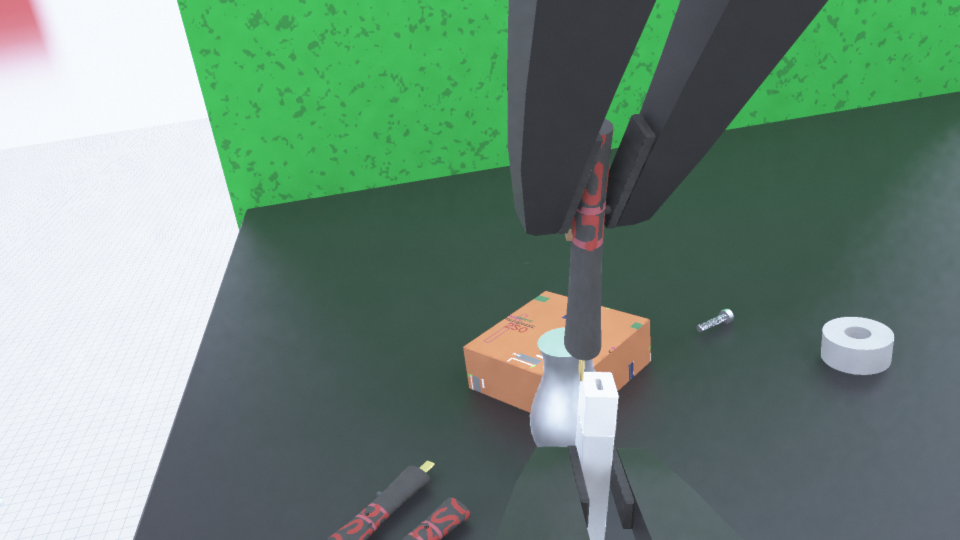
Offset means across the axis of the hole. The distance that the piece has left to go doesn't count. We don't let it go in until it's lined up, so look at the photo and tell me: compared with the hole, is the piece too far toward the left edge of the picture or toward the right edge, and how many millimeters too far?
Toward the left edge, 4 mm
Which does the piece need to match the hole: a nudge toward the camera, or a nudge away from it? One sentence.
It needs a nudge toward the camera.
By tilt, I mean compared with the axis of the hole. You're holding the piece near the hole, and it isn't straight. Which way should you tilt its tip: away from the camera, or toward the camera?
toward
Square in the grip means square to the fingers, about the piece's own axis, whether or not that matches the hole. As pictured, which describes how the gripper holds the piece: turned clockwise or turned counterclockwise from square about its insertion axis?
It's held turned clockwise from square.
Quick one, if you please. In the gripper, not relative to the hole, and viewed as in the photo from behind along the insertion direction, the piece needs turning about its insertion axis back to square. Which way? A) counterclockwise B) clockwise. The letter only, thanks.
A
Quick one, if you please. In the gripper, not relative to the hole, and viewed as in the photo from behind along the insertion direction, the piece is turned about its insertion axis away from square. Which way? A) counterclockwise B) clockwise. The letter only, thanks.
B
